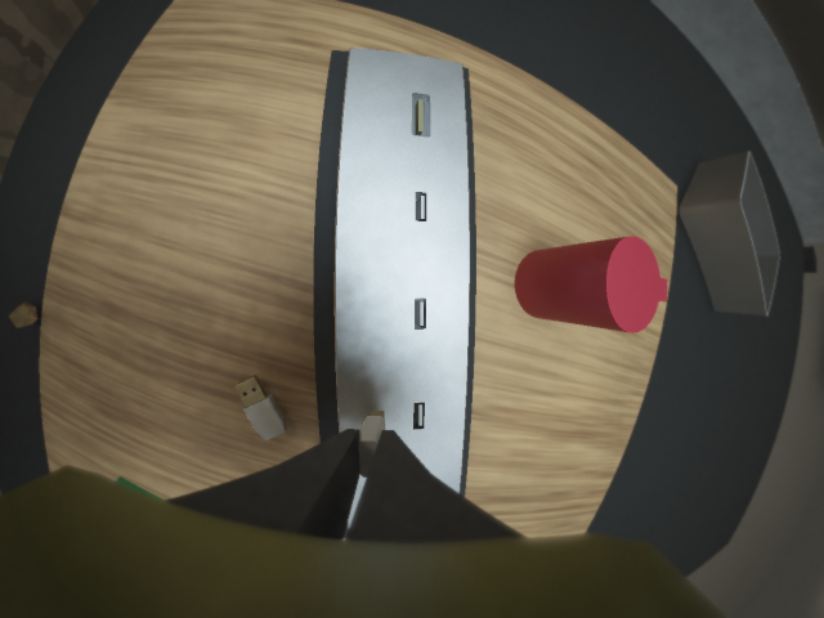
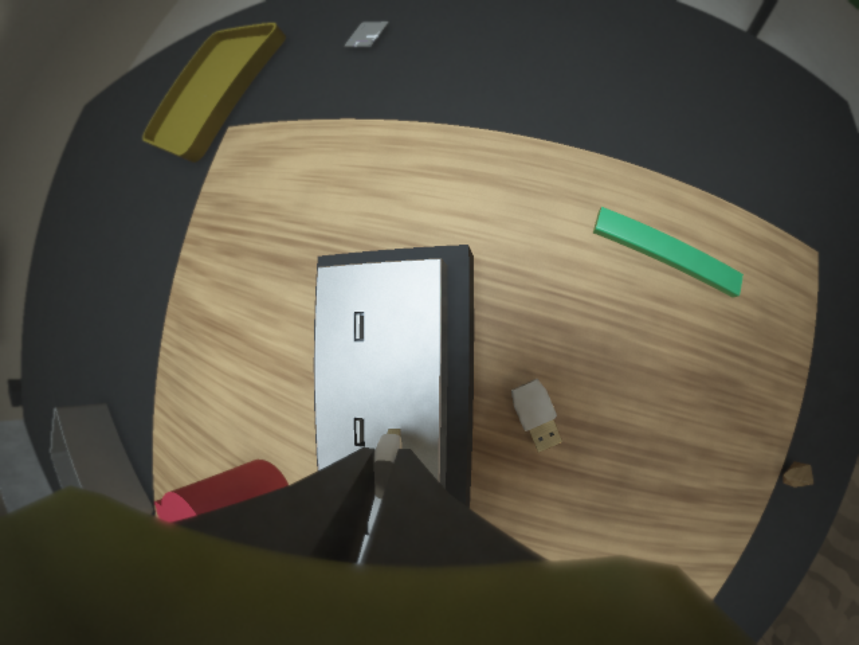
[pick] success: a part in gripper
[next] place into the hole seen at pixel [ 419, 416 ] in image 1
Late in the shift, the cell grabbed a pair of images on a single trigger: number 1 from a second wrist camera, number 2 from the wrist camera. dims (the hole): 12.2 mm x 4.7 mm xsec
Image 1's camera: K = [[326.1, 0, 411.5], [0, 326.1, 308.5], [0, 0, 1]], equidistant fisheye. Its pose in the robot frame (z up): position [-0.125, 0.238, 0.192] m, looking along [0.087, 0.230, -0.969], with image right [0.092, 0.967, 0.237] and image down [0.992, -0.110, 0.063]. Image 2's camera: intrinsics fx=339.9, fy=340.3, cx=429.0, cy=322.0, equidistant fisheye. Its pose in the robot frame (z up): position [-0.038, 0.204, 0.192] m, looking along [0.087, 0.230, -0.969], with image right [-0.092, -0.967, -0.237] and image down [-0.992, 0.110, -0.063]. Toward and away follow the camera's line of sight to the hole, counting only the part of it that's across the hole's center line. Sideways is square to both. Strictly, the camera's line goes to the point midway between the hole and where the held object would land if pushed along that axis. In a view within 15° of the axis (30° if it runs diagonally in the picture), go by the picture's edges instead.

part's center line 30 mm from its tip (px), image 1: (369, 458)
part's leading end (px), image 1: (378, 424)
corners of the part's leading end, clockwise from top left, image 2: (388, 428), (400, 428), (401, 458), (389, 458)
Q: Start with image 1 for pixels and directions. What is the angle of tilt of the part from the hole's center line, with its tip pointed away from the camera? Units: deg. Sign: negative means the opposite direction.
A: 9
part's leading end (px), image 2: (394, 443)
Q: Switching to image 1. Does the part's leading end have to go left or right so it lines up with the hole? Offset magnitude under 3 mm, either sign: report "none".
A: right
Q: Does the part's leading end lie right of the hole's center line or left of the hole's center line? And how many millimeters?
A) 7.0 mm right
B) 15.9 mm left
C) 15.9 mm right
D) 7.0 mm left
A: B
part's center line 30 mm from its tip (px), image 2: (384, 478)
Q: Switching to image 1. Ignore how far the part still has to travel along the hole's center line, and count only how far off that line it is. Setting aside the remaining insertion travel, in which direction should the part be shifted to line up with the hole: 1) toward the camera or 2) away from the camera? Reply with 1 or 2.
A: 2
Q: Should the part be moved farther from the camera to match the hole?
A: Yes
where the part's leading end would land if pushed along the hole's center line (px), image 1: (376, 417)
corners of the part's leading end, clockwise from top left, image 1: (372, 410), (384, 410), (384, 438), (373, 438)
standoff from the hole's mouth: 7.2 mm
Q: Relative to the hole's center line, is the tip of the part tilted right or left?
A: right
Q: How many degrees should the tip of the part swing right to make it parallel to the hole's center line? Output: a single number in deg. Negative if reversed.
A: -11
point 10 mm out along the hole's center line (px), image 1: (425, 425)
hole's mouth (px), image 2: (359, 432)
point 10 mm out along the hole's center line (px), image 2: (348, 438)
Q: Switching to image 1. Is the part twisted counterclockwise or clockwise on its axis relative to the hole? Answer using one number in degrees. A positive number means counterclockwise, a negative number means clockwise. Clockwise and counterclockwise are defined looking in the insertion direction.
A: 0
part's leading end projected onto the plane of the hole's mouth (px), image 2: (401, 438)
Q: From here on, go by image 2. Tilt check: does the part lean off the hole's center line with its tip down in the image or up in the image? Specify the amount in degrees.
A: up, 4°
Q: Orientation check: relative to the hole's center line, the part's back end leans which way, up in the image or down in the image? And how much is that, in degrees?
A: down, 4°
